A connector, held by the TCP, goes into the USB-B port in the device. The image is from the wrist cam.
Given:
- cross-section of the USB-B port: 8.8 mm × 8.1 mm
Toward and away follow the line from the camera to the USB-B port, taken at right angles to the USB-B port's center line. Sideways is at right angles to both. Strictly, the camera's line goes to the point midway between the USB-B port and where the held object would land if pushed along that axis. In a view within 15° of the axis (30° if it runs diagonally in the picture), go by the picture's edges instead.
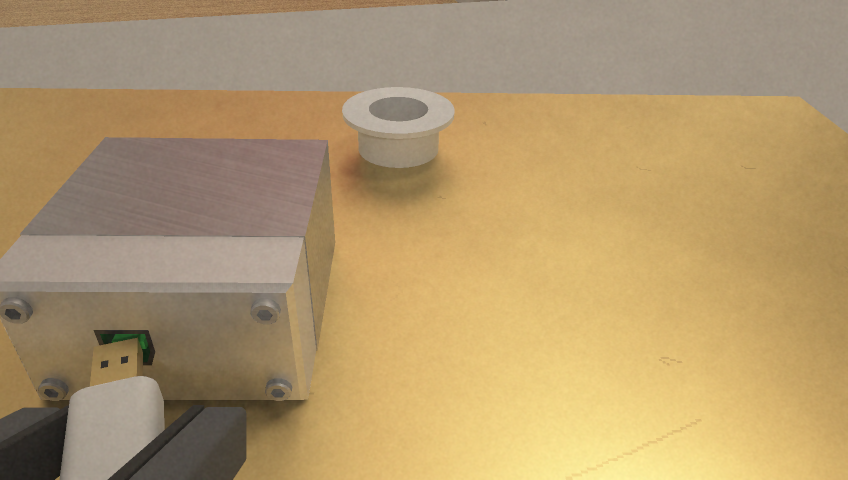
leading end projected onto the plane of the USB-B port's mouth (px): [123, 349]
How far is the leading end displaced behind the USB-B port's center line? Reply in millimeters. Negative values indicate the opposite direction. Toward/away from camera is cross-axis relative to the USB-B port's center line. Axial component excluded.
0.8
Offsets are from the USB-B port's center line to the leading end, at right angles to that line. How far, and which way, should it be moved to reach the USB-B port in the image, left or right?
0.6 mm right
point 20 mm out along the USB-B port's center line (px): [85, 430]
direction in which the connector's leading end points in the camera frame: [-0.33, -0.57, 0.75]
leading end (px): [120, 354]
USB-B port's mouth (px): [127, 348]
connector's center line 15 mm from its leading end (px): [117, 412]
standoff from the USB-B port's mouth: 1.3 mm
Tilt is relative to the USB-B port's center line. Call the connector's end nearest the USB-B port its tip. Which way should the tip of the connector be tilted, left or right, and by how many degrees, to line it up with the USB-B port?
Right, 16 degrees
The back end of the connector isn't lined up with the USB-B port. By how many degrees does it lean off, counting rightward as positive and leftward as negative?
+16°
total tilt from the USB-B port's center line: 18°
